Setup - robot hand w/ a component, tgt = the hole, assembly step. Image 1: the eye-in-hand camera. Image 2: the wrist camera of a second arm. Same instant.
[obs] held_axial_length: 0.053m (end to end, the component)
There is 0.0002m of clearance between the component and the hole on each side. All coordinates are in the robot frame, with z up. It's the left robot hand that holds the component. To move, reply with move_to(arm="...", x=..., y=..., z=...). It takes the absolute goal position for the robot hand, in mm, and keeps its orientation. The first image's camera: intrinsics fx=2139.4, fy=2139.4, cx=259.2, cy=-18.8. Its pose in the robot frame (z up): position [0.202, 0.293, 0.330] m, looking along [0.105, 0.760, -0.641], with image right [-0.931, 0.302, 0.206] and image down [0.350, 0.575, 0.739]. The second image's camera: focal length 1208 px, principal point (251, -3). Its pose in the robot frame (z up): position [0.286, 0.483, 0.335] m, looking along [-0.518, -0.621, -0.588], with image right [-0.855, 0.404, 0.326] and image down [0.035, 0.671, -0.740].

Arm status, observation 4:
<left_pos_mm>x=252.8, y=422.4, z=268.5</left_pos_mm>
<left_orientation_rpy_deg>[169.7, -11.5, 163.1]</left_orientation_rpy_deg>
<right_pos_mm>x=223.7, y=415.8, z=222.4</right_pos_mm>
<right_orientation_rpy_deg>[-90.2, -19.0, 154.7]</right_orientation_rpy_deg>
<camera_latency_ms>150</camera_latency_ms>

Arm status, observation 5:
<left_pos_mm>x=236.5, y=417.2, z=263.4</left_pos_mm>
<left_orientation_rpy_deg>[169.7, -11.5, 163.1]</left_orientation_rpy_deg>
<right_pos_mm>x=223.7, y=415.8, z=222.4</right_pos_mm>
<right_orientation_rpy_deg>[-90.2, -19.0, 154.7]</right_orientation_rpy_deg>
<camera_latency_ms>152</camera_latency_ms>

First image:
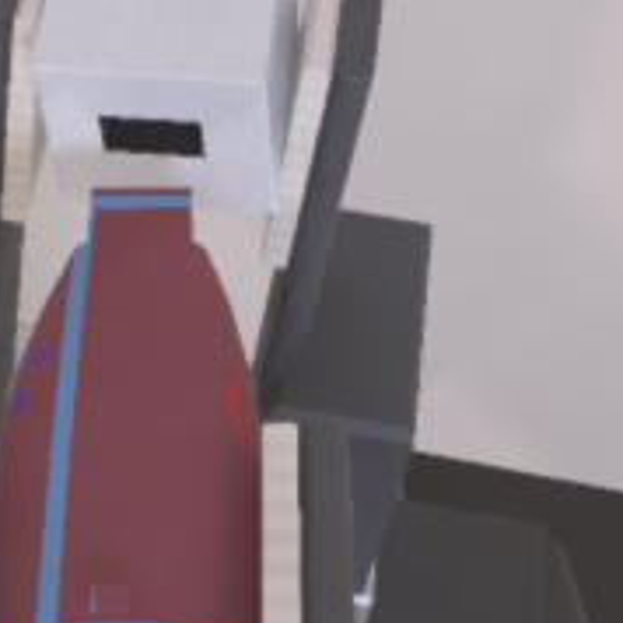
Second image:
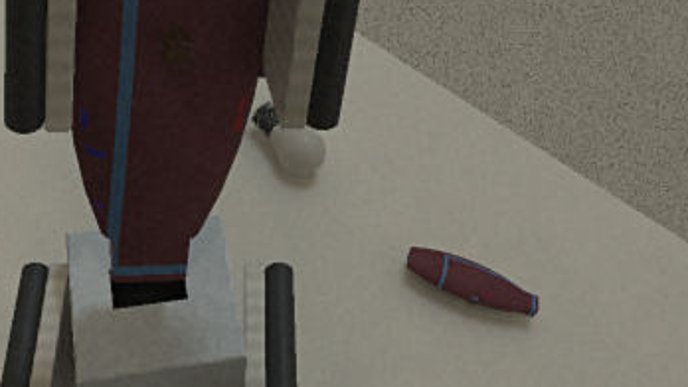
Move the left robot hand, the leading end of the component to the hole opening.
move_to(arm="left", x=234.4, y=416.1, z=258.4)

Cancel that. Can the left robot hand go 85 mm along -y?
move_to(arm="left", x=236.5, y=332.2, z=263.4)

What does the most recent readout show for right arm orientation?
[-90.2, -19.0, 154.7]

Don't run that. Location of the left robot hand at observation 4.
x=252.8, y=422.4, z=268.5
